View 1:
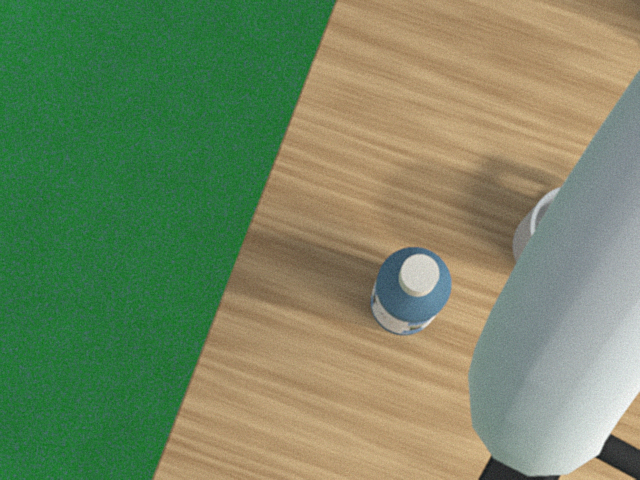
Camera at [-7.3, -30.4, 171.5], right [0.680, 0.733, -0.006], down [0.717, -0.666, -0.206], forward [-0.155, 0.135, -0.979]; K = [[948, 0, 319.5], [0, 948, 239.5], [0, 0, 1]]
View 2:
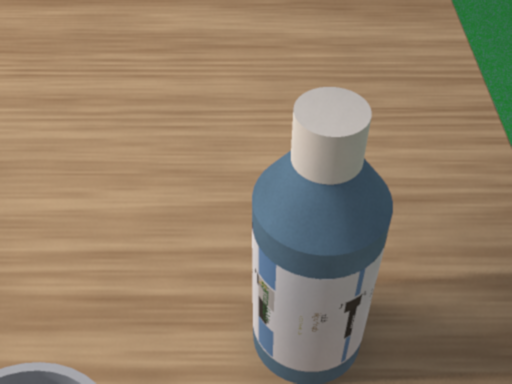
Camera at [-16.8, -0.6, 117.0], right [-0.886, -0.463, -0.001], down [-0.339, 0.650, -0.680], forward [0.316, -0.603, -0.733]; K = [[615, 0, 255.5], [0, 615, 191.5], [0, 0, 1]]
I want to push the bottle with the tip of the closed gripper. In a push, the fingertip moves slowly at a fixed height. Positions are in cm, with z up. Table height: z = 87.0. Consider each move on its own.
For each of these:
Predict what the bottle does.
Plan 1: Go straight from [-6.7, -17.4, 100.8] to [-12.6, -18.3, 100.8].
It starts to tip over.
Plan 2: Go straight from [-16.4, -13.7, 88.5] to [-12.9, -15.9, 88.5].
It slides along, and stays upright.
